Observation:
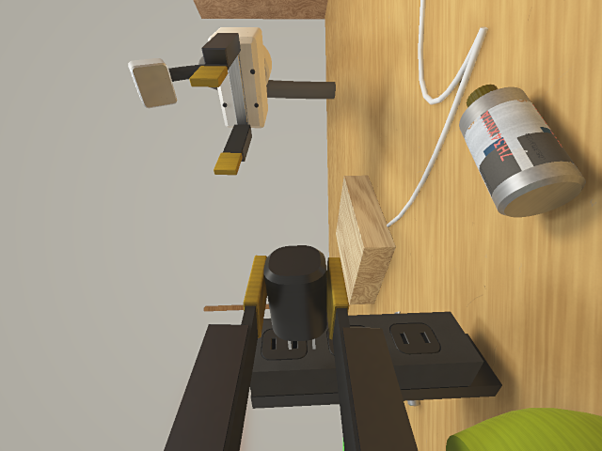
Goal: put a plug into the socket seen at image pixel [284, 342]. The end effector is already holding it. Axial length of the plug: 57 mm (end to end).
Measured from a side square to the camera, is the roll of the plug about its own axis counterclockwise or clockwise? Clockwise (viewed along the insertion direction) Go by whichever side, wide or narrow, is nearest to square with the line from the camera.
clockwise
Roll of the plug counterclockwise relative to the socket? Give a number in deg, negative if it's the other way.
-3
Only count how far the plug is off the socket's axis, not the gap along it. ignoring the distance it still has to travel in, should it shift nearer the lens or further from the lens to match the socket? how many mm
further from the lens, 9.6 mm
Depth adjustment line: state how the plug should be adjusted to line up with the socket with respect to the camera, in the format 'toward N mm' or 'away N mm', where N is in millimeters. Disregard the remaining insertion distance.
away 9.6 mm
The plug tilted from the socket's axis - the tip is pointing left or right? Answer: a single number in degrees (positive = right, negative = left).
3
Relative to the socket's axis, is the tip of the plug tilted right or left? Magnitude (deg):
right, 3°
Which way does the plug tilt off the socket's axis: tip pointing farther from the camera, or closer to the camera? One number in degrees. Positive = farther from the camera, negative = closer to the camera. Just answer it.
-2
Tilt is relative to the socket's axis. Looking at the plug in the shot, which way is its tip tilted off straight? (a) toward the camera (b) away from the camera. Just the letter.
a
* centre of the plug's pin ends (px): (302, 344)
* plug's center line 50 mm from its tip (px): (295, 271)
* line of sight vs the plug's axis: 37°
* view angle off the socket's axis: 36°
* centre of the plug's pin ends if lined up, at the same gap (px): (283, 330)
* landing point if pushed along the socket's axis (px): (302, 357)
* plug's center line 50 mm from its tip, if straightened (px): (302, 273)
